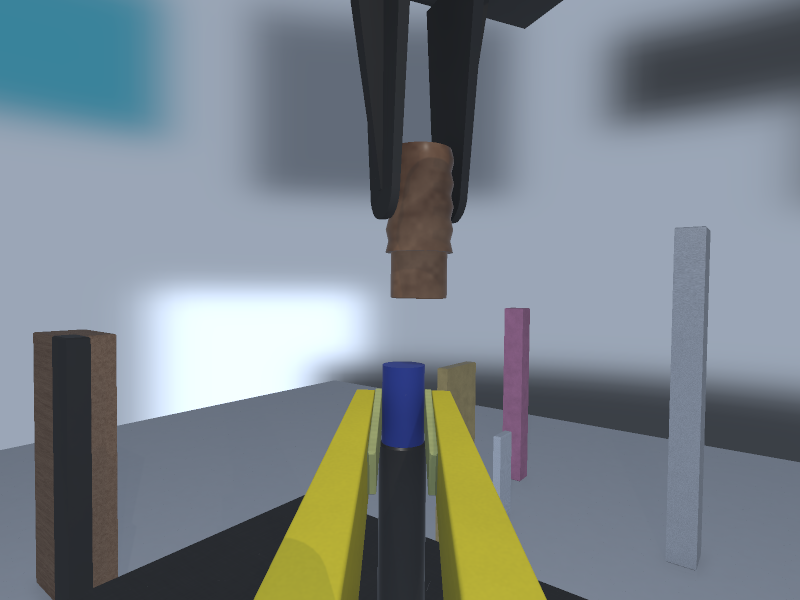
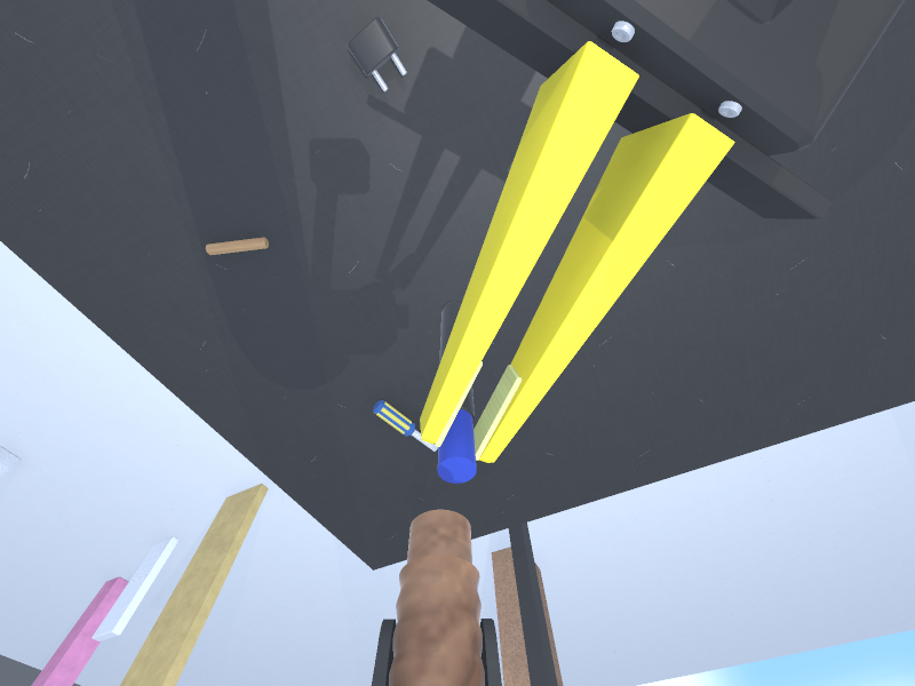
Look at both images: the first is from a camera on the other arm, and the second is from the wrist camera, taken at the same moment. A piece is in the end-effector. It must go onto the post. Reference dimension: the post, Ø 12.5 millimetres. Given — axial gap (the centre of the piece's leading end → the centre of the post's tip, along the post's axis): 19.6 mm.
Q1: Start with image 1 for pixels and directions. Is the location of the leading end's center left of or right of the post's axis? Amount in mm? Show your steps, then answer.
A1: Leading end at [418, 298], post at [403, 364]
Gap along the axis ≈ 19.6 mm
Pushed straight on, it lands at [417, 363]
Its miss has a component of 14.1 px right
Scale that way ≈ 3.36 px/mm
Offset = 14.1 / 3.36 = 4.2 mm
Answer: right, 4.2 mm
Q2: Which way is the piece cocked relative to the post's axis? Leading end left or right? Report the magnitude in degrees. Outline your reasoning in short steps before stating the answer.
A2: Leading end at [418, 298]
30 mm back along its center line: [419, 197]
If it were straight, that would be at [419, 197]
The difference has a component of 0.0 px left
At about 3.36 px/mm, that's 0.0 / 3.36 = 0.0 mm
Its rear end leans asin(0.0 / 30) = 0° that way
Answer: 0°
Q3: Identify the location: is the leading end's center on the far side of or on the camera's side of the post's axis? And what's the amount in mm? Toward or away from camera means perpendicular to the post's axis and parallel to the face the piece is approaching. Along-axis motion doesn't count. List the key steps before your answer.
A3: Image 1: leading end at [418, 298], post at [403, 364]
Image 2: leading end at [440, 527], post at [457, 470]
Let g be the gap along the axis, d the offset away from image 1's camera, and s the offset to the right in image 1
s ≈ 4.2 mm
In image 1 it looks 19.7 mm out along the axis: 0.99 g + 0.16 d = 19.7
In image 2 it looks -4.9 mm across the axis (right is positive): -0.47 d - 0.88 s = -4.9
Solving: g = 19.5 mm, d = 2.6 mm
Answer: far side, 2.6 mm
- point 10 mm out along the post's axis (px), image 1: [404, 330]
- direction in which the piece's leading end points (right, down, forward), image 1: [-0.01, 1.00, 0.03]
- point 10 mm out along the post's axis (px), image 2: [457, 497]
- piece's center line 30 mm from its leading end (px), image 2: [437, 657]
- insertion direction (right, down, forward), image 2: [-0.02, -0.52, 0.85]
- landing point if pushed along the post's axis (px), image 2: [441, 471]
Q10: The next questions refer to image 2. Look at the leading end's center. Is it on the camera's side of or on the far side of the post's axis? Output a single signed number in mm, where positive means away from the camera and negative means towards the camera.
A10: 0.3
